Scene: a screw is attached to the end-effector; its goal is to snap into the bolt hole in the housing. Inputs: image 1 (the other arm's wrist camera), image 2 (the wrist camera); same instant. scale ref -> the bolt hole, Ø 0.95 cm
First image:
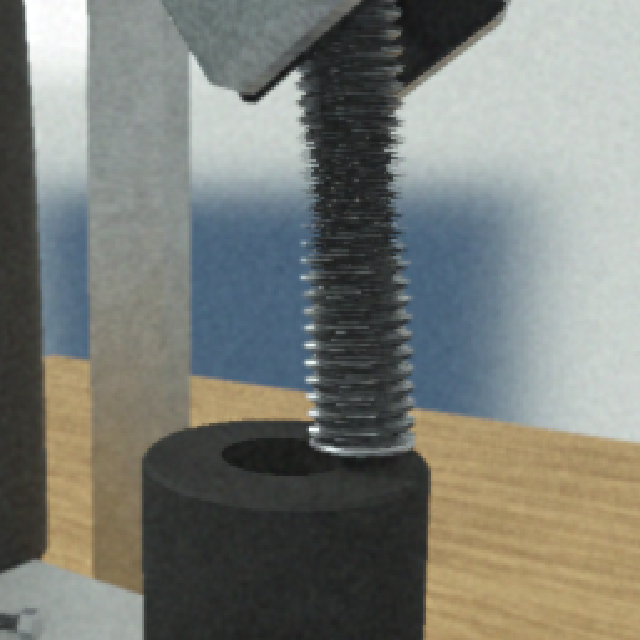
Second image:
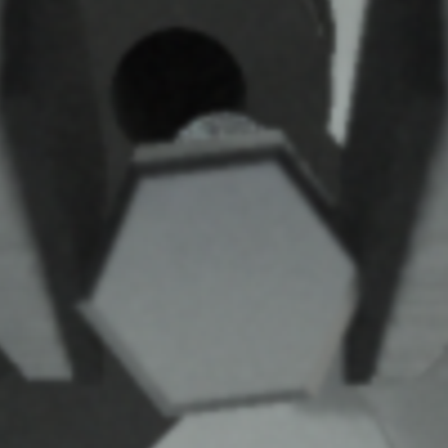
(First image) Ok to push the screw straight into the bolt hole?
Not yet. Tilt the screw's rear end 3° to the right and 3° nearer to the camera, pivoting on its tip. Shift the screw 5.8 mm to the left. Then guide it straight in.
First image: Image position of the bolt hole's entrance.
(283, 455)
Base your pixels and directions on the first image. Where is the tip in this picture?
(362, 446)
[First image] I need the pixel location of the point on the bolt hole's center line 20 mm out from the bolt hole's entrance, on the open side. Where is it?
(287, 191)
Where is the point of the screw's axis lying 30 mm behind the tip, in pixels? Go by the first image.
(347, 37)
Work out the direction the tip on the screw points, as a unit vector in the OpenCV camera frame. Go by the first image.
[0.06, 0.99, 0.09]
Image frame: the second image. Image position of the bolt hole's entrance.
(178, 95)
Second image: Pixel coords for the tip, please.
(223, 168)
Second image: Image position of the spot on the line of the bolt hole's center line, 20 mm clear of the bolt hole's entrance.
(168, 149)
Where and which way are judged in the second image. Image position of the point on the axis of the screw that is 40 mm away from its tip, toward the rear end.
(223, 265)
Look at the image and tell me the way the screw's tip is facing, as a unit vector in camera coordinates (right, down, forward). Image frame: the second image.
[0.00, -0.19, 0.98]
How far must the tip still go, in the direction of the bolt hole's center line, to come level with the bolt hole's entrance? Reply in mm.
1.1 mm
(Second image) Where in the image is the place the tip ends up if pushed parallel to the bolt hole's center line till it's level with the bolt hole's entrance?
(223, 165)
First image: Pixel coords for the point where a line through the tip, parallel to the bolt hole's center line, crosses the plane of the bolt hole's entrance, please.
(361, 460)
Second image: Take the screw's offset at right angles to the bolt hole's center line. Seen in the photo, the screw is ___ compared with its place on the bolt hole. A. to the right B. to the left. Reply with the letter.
A
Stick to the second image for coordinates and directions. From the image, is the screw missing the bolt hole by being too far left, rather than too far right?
No
